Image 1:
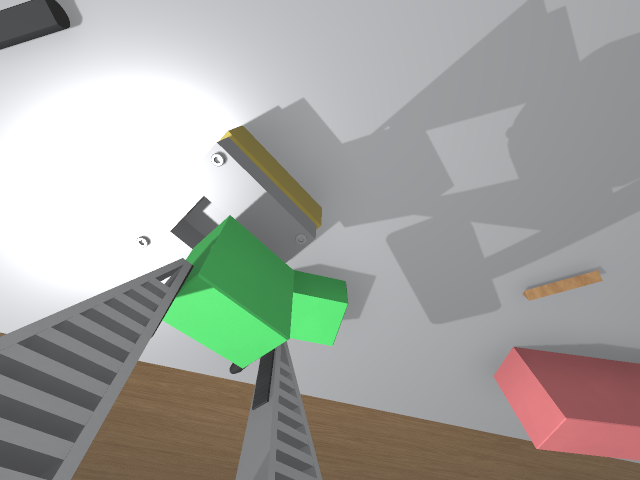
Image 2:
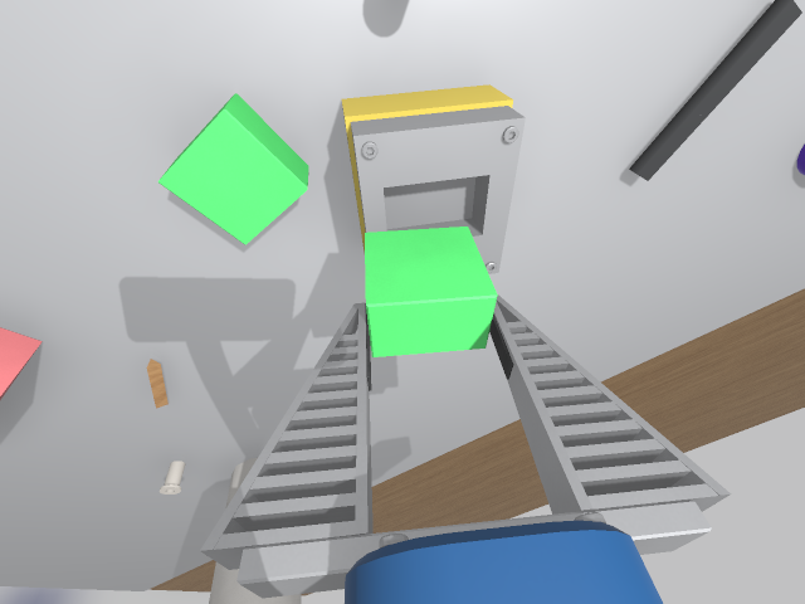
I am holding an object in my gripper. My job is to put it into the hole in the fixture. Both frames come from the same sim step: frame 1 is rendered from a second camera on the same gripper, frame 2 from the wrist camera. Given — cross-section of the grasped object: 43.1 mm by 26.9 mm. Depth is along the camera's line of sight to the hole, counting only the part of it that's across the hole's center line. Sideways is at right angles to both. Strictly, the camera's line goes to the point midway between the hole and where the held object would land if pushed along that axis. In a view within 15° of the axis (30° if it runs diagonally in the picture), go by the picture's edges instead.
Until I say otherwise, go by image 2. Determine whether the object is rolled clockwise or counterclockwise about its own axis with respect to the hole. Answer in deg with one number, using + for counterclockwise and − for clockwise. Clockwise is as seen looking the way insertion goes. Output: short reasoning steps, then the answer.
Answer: Across its leading end, its midline runs from (368, 258) to (462, 252)
Matched to the hole, that would run from (368, 259) to (462, 251)
So it's rolled about 2° clockwise
=> -2
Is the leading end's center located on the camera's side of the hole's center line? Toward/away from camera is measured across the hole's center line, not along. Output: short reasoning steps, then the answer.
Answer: Image 2: leading end at (416, 255), hole at (436, 213)
Image 1: leading end at (245, 259), hole at (221, 243)
Let g be the gap along the axis, d the offset away from image 2's camera, and s the offset to the right in image 2
s ≈ -15.5 mm
In image 2 it looks 11.8 mm out along the axis: 0.53 g + 0.84 d + 0.07 s = 11.8
In image 1 it looks 0.2 mm out along the axis: 0.56 g - 0.82 d + 0.13 s = 0.2
Solving: g = 13.7 mm, d = 6.7 mm
=> no
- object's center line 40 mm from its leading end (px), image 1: (226, 318)
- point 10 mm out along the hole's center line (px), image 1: (214, 252)
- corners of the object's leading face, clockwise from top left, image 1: (196, 247), (230, 216), (292, 270), (258, 295)
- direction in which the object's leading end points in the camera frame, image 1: [-0.04, -0.51, 0.86]
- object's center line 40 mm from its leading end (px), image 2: (429, 319)
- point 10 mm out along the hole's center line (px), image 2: (442, 224)
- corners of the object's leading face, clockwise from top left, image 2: (366, 233), (465, 226), (460, 274), (371, 281)
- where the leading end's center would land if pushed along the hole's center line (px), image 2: (410, 238)
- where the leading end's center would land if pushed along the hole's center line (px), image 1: (252, 246)
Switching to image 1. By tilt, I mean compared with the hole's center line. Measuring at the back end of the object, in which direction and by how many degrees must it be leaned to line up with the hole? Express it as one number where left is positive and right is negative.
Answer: +4°
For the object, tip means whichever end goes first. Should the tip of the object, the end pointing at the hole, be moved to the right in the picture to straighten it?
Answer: Yes
